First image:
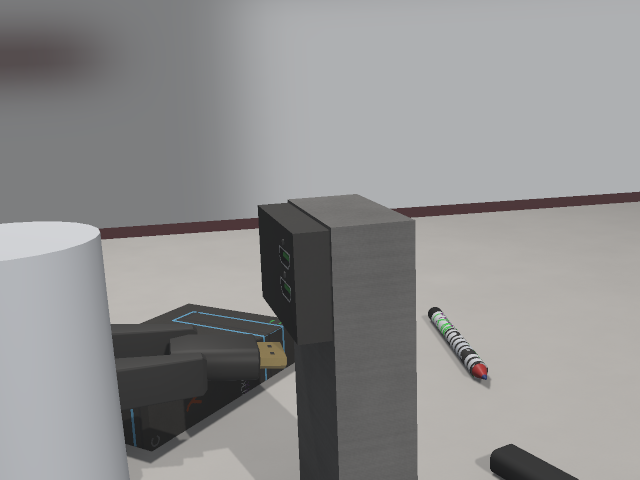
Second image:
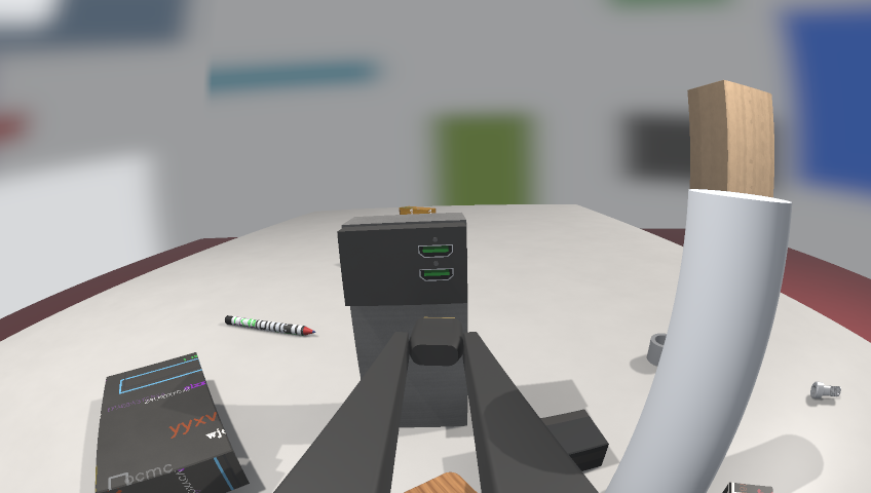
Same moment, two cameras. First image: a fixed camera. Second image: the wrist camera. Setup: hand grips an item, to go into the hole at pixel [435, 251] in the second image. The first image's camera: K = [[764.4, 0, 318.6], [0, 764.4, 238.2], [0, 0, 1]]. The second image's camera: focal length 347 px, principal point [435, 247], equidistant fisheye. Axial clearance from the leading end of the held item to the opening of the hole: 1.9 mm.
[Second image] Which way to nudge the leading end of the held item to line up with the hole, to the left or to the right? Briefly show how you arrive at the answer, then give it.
Tip at [439, 321], hole at [435, 251]
Gap along the axis ≈ 1.9 mm
Pushed straight in, it lands at [439, 320]
Its miss has a component of 2.3 px to the right
Scale that way ≈ 2.24 px/mm
Offset = 2.3 / 2.24 = 1.0 mm
Answer: Left

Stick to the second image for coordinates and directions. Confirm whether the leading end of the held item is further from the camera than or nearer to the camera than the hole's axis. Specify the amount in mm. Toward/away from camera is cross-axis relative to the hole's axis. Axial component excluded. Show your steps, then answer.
The second image: tip at [439, 321], hole at [435, 251]
The first image: tip at [283, 356], hole at [284, 257]
Let g be the gap along the axis, d the offset away from the second image's camera, and s the offset to the right in the second image
s ≈ 1.0 mm
In the second image it looks 32.3 mm out along the axis: 0.24 g + 0.97 d - 0.01 s = 32.3
In the first image it looks 3.4 mm out along the axis: 0.98 g + 0.05 d - 0.2 s = 3.4
Solving: g = 2.0 mm, d = 32.8 mm
Answer: 32.8 mm further

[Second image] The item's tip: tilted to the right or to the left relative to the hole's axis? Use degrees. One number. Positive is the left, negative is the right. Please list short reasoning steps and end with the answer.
Tip at [439, 321]
30 mm back along its center line: [435, 348]
If it were straight, that would be at [440, 355]
The difference has a component of 4.4 px to the left
At about 2.66 px/mm, that's 4.4 / 2.66 = 1.7 mm
Its rear end leans asin(1.7 / 30) = 3° that way, so its tip points to the right
Answer: -3

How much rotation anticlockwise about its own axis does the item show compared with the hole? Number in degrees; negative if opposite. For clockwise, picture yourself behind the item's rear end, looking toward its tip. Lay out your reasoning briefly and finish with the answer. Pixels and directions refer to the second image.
Across its tip, its midline runs from [424, 321] to [454, 322]
Matched to the hole, that would run from [424, 321] to [454, 321]
So it's rolled about 2° clockwise
Answer: -2

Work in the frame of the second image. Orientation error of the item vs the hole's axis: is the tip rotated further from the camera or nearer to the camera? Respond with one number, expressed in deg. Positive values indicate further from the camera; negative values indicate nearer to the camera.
6

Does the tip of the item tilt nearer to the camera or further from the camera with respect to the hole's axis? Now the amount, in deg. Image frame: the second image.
6 degrees further
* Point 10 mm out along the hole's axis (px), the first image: [253, 260]
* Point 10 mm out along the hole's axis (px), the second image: [435, 257]
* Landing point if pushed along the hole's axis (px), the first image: [289, 355]
